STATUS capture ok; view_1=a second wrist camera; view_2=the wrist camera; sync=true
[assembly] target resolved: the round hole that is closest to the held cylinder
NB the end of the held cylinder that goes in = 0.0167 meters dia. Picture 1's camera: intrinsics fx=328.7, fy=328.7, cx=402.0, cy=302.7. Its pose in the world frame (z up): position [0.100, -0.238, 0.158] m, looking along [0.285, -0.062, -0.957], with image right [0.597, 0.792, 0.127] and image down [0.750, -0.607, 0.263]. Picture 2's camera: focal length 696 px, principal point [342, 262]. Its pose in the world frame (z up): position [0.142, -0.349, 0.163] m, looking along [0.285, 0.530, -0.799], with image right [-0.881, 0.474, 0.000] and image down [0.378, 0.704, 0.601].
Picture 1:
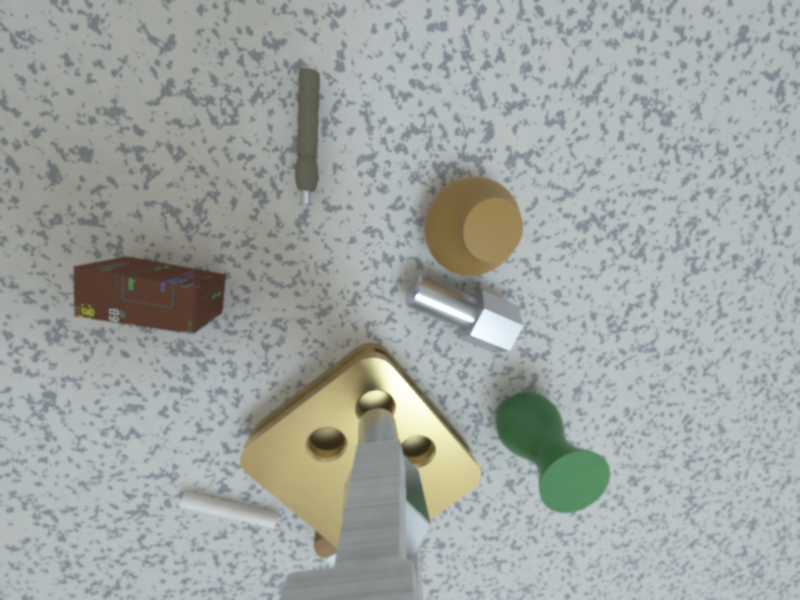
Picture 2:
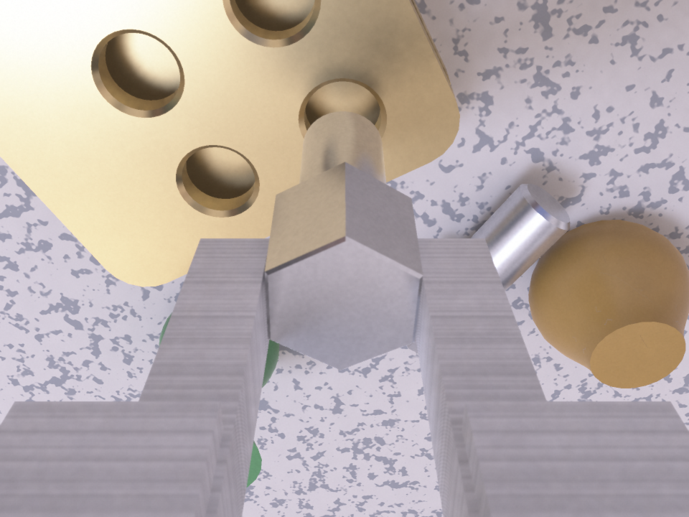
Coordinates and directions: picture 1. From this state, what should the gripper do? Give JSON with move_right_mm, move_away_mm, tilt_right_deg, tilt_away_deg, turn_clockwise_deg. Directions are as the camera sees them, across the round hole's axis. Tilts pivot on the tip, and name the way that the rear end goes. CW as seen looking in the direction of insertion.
{"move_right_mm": 0.0, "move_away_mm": 0.0, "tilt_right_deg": 0, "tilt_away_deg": 0, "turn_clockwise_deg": 0}
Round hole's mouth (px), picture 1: [375, 408]
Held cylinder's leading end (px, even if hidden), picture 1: [377, 423]
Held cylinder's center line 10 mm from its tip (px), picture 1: [378, 438]
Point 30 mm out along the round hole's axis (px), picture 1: [379, 451]
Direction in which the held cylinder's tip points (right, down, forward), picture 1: [-0.13, -0.26, 0.96]
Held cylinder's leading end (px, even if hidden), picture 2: [342, 145]
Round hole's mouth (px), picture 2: [342, 120]
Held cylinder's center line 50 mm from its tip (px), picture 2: [342, 297]
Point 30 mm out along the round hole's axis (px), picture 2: [342, 189]
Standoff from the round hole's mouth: 1.19 cm
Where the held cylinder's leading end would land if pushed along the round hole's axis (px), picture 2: [342, 120]
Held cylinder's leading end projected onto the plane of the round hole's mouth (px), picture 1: [375, 408]
